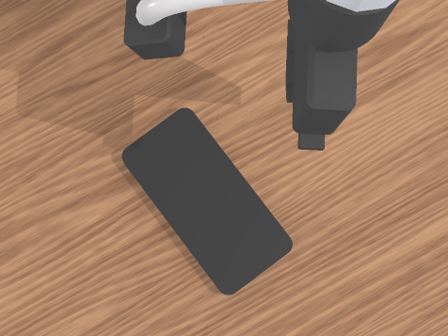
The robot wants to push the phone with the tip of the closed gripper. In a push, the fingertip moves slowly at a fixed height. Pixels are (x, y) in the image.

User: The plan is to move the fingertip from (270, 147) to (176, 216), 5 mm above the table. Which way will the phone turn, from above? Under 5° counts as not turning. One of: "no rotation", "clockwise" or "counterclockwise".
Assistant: counterclockwise
